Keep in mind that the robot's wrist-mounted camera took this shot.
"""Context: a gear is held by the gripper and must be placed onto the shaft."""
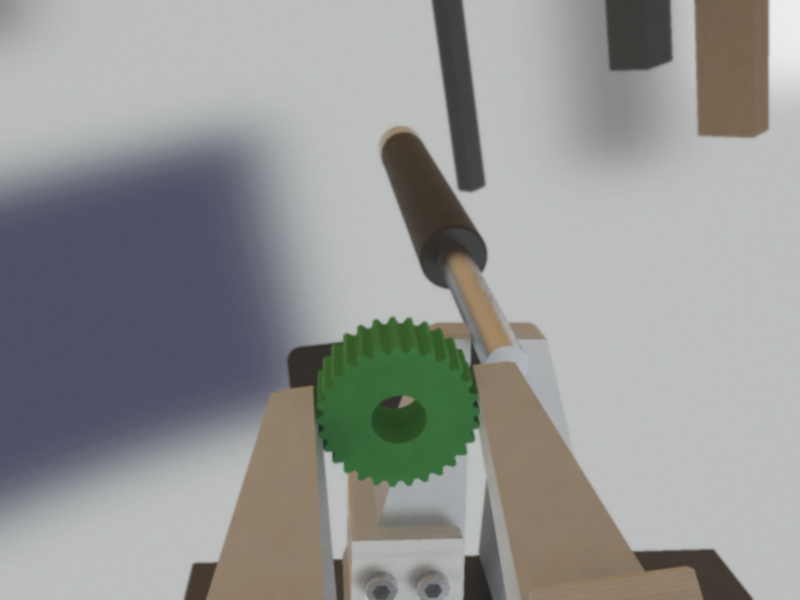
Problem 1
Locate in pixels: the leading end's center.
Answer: (394, 385)

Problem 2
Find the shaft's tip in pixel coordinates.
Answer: (506, 366)

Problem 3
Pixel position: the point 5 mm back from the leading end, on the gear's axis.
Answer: (397, 405)

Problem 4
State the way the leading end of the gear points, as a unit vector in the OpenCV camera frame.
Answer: [-0.07, -0.42, 0.91]

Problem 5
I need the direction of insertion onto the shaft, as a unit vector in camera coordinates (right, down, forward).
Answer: [-0.10, -0.38, 0.92]

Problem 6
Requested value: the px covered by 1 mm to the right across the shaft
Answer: 7.2

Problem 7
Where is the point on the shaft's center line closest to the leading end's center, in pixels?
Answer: (510, 374)

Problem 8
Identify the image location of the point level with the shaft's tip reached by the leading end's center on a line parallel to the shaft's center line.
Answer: (393, 377)

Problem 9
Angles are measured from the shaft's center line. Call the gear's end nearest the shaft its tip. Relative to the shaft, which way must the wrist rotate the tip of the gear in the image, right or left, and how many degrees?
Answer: Left, 2 degrees

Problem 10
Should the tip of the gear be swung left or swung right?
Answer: It should be swung left.

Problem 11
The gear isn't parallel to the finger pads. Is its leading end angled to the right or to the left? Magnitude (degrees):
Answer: 0°

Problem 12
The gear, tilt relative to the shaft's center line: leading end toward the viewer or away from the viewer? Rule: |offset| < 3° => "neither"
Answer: neither

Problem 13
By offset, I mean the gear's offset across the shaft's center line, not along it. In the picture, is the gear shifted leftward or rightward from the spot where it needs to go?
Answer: It's shifted leftward.

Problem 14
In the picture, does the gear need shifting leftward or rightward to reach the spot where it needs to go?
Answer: It needs shifting rightward.

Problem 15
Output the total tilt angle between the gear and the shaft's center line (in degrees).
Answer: 3
